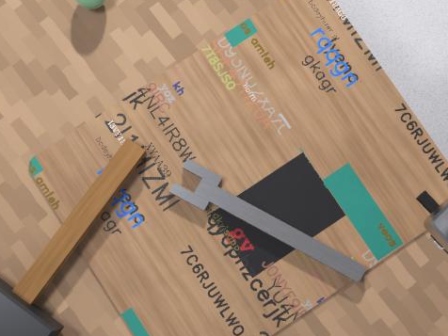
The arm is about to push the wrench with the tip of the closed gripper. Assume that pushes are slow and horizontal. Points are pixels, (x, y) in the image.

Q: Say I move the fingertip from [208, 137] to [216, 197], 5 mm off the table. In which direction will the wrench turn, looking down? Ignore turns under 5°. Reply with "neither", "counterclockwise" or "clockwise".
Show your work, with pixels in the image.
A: In the image, it goes mostly down.
The center of mass is at [261, 220].
The push's line passes left of the center of mass.
Pushing down, left of the center of mass, turns it counterclockwise.
Answer: counterclockwise
